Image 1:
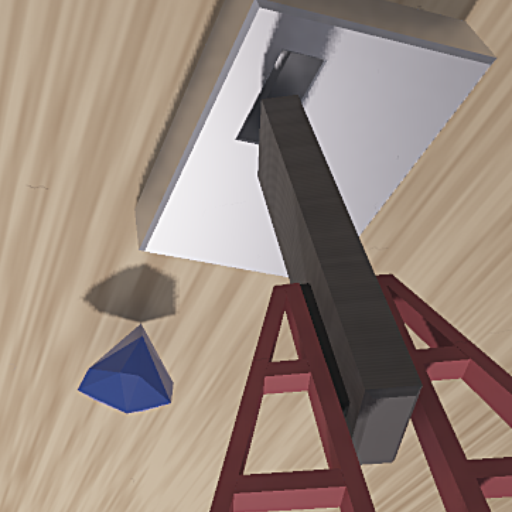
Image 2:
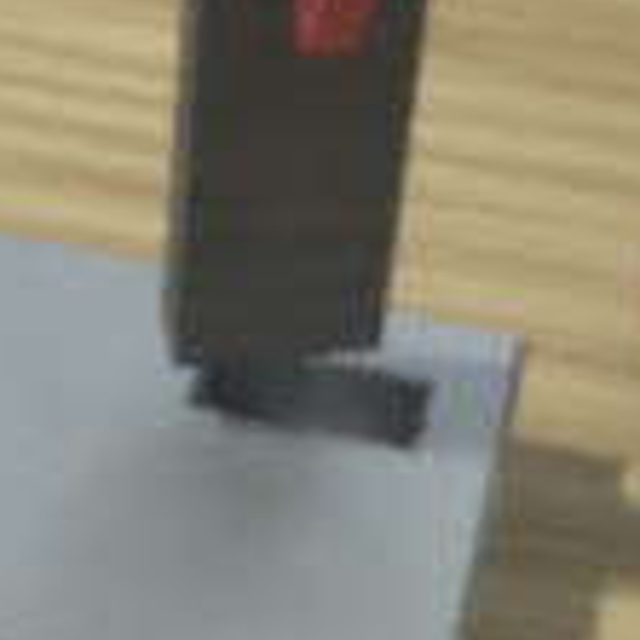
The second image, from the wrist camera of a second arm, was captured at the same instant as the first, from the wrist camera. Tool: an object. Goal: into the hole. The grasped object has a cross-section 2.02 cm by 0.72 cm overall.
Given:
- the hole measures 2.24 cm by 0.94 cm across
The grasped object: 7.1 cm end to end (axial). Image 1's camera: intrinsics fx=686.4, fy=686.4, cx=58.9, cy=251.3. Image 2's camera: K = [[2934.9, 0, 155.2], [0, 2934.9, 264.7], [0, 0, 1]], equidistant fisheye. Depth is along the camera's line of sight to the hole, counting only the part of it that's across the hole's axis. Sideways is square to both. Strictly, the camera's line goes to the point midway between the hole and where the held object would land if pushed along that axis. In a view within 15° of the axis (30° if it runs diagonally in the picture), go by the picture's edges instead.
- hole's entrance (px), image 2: [310, 392]
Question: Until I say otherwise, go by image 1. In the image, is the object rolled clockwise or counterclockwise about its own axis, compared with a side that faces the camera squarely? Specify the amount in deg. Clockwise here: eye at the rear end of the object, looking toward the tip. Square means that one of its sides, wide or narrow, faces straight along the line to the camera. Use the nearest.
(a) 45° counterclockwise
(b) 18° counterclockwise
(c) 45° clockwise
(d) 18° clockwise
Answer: d
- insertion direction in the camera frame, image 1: [0.01, -0.71, 0.70]
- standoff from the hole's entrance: 0.60 cm
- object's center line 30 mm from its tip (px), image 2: [294, 103]
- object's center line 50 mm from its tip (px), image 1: [341, 316]
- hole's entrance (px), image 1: [279, 101]
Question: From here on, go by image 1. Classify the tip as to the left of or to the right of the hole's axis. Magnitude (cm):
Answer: left, 0.30 cm
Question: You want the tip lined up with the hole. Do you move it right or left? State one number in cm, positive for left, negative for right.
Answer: -0.30
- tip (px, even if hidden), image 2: [270, 340]
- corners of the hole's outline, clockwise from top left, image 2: [209, 337], [431, 382], [415, 450], [188, 403]
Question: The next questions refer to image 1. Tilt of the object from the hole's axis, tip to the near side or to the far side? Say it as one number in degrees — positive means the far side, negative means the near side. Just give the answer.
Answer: 0
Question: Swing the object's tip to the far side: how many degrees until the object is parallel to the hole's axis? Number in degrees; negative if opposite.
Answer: 0
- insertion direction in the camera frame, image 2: [-0.04, 0.72, 0.69]
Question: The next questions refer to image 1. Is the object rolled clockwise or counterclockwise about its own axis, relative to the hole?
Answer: counterclockwise
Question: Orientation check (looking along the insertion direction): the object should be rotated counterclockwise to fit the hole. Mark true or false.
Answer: False
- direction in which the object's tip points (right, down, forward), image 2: [-0.04, 0.72, 0.69]
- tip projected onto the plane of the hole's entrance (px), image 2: [266, 384]
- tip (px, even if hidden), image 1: [275, 134]
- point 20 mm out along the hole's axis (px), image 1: [301, 158]
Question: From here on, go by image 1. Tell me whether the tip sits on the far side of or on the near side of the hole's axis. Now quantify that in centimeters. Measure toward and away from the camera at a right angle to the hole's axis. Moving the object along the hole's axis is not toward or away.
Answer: far side, 0.34 cm
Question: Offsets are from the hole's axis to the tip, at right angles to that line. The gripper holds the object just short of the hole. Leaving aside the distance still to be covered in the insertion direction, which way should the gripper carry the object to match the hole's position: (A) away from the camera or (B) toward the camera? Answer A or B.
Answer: B
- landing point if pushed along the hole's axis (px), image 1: [269, 118]
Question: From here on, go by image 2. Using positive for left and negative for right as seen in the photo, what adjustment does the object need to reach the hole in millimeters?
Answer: -4.4 mm
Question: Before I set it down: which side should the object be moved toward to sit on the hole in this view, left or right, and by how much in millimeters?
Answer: Right, 4.4 millimeters
